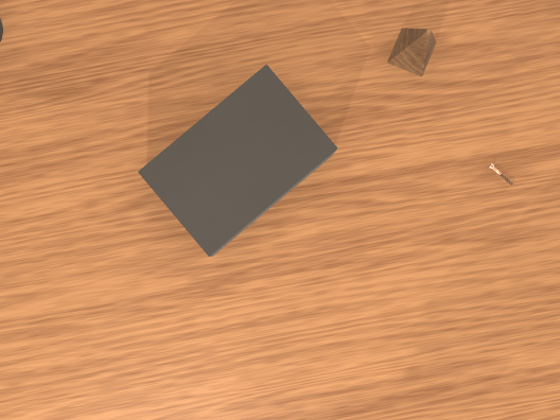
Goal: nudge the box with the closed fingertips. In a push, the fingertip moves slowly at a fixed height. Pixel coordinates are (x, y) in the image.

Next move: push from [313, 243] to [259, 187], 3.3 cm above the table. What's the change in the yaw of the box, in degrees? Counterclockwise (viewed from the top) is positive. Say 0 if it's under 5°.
0
